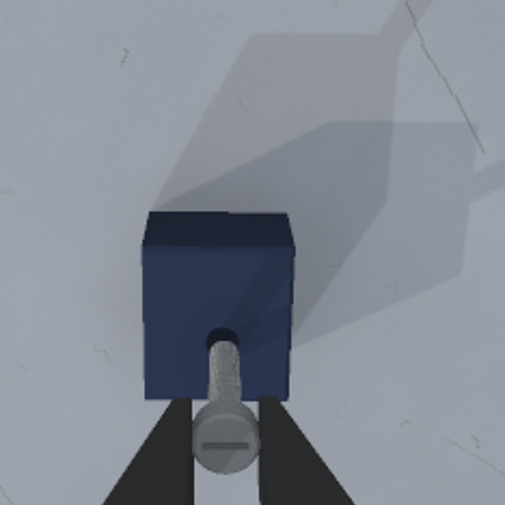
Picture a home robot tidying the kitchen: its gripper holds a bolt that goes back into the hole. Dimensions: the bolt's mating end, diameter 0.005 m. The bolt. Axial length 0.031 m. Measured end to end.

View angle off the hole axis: 26°
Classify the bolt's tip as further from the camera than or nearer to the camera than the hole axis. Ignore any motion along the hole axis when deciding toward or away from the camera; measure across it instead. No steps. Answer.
Further
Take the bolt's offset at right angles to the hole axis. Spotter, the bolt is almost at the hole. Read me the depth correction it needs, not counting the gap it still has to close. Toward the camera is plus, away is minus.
+1.3 mm
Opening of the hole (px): x=222, y=342
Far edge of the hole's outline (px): x=222, y=357
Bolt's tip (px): x=224, y=353
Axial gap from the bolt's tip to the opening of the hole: 1.5 mm
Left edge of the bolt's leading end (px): x=209, y=353
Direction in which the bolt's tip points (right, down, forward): [-0.01, -0.33, 0.94]
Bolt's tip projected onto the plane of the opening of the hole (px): x=224, y=349
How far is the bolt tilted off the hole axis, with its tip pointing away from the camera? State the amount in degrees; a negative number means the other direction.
+2
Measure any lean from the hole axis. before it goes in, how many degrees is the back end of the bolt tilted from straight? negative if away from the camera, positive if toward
+2°
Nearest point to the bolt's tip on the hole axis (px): x=222, y=346
